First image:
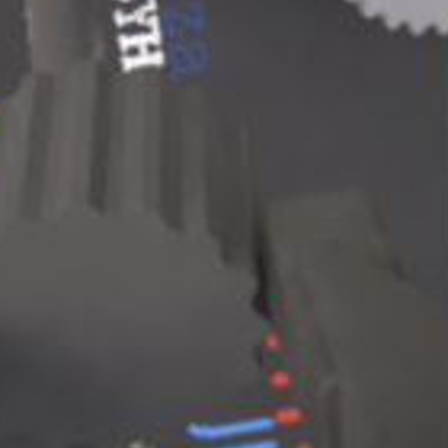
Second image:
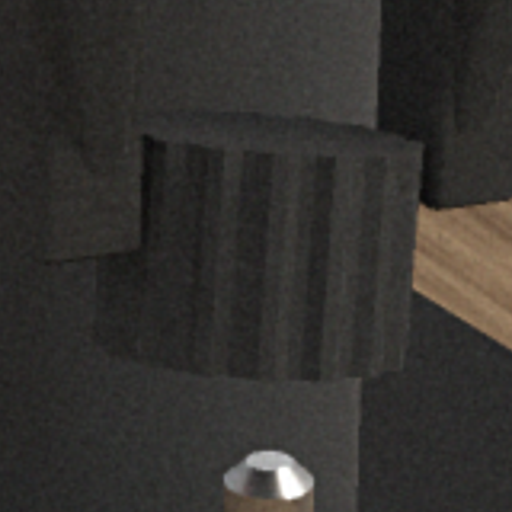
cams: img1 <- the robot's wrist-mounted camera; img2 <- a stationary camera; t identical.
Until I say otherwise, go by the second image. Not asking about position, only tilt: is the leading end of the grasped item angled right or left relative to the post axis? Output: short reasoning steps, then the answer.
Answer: Leading end at (250, 349)
10 mm back along its center line: (259, 231)
If it were straight, that would be at (254, 237)
The difference has a component of 4.8 px right
At about 12.43 px/mm, that's 4.8 / 12.43 = 0.4 mm
Its back end leans asin(0.4 / 10) = 2° that way, so its leading end points left
Final answer: Left

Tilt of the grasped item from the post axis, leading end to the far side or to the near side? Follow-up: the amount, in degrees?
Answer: Near side, 11 degrees
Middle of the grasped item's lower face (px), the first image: (105, 185)
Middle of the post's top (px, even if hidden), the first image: (77, 127)
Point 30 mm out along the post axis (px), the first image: (102, 312)
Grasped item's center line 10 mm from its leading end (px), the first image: (101, 264)
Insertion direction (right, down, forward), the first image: [-0.11, -0.44, 0.89]
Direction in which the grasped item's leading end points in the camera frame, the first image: [0.00, -0.58, 0.81]
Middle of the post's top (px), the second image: (269, 460)
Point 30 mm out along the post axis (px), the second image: (280, 123)
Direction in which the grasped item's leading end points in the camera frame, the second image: [-0.11, 0.98, 0.19]
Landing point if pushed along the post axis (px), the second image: (247, 461)
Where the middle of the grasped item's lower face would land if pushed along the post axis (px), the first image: (97, 132)

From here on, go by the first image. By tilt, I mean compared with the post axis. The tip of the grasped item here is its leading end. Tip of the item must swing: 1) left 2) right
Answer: 1

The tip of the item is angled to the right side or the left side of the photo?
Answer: It is angled to the right side.
